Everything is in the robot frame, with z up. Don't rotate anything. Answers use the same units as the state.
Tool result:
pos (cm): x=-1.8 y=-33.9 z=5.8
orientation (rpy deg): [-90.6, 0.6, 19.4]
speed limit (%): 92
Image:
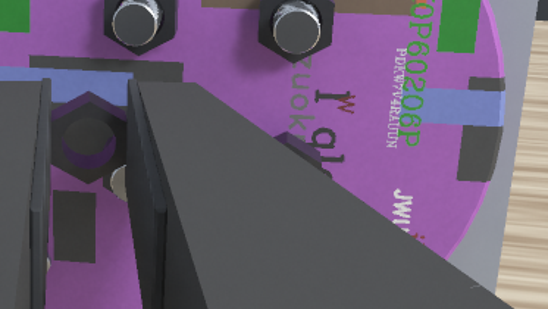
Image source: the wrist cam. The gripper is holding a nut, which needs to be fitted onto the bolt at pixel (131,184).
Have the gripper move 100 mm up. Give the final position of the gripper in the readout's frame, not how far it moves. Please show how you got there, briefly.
Now at x=-1.8 y=-33.9 z=5.8
Move by x=0.0 y=0.0 z=10.0
x: -1.8 + 0.0 = -1.8
y: -33.9 + 0.0 = -33.9
z: 5.8 + 10.0 = 15.8
Final answer: x=-1.8 y=-33.9 z=15.8
